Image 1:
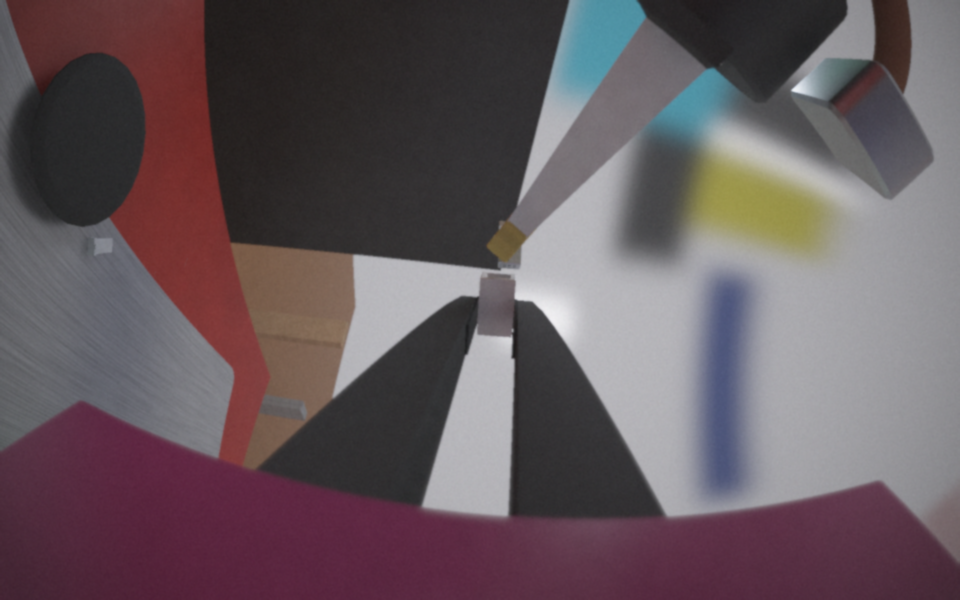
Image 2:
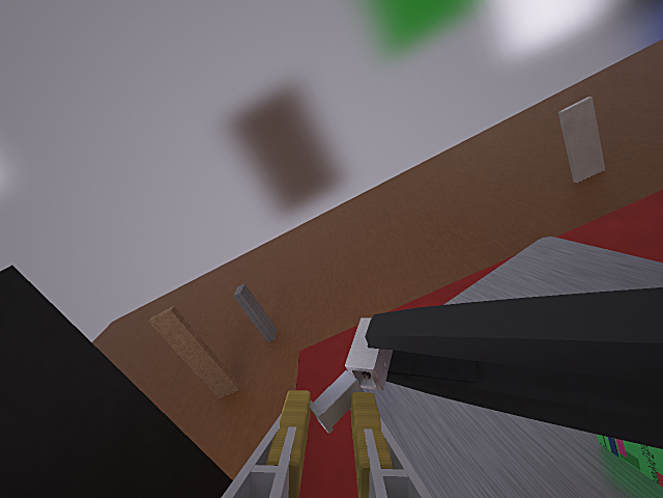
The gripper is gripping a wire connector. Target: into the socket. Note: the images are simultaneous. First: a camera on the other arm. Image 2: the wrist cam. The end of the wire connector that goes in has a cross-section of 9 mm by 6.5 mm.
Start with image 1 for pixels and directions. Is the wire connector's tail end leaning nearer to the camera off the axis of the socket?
no
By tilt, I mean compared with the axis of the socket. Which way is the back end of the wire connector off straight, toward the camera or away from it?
Away from the camera, by 31°.
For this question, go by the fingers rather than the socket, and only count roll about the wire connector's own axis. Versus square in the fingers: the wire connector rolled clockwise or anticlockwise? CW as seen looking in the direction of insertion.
anticlockwise
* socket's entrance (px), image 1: (498, 275)
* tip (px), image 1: (509, 266)
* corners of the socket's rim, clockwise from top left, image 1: (487, 272), (511, 274), (510, 278), (485, 276)
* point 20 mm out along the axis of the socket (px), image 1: (502, 225)
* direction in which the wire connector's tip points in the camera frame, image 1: [-0.08, 0.96, -0.28]
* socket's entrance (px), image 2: (364, 378)
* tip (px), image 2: (355, 381)
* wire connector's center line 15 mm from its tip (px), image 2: (324, 412)
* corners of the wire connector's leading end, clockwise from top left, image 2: (345, 369), (357, 379), (365, 393), (353, 383)
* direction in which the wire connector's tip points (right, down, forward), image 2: [0.74, -0.56, 0.37]
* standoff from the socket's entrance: 4 mm
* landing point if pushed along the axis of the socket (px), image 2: (358, 372)
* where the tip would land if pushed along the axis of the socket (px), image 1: (508, 275)
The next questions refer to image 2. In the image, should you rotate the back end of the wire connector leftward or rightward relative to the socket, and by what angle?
Rightward, 28°
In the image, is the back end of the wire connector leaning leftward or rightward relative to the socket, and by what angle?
Leftward, 28°
